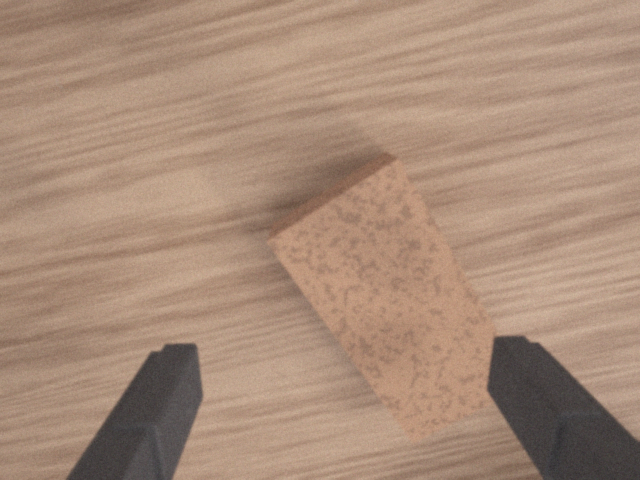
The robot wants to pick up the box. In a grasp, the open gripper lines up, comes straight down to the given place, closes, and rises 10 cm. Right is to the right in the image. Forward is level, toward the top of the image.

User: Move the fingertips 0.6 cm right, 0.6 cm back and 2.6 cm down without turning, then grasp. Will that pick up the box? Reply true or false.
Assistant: false

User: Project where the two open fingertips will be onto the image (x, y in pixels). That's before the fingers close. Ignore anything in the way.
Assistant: (237, 341) and (473, 336)

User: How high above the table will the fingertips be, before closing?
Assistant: 2.1 cm
